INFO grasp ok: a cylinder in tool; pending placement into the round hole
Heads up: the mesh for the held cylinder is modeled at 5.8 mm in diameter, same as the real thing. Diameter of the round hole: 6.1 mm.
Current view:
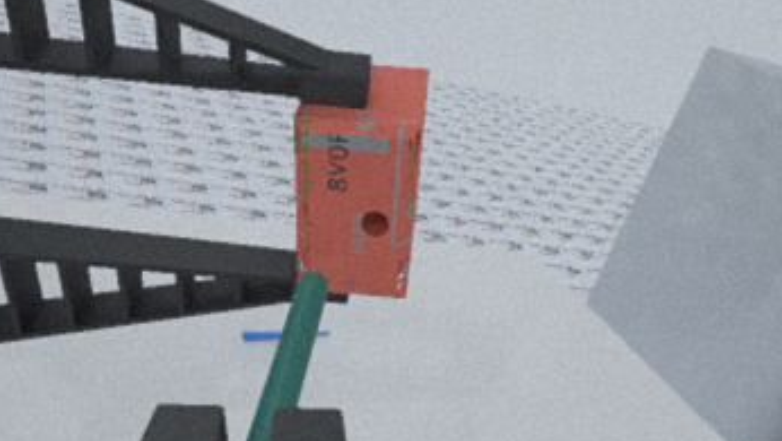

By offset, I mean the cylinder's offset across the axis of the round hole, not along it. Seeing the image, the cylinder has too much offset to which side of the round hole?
The left

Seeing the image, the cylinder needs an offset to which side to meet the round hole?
The right

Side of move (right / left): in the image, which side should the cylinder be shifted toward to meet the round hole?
Right

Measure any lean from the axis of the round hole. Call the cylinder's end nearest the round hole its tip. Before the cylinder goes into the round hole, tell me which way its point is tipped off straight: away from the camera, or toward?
Away

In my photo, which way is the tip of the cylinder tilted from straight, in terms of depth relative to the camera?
Away from the camera

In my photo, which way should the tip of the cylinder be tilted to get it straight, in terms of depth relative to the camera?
Toward the camera
